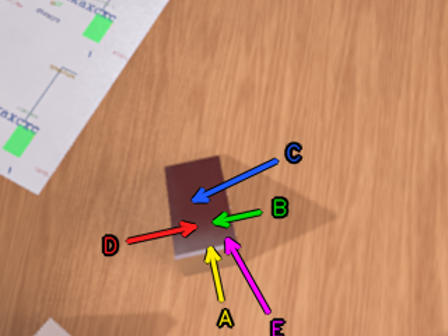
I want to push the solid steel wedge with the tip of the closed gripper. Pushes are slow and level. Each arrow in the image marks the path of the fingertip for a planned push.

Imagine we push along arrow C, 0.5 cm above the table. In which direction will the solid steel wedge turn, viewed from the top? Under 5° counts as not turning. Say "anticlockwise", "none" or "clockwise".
anticlockwise
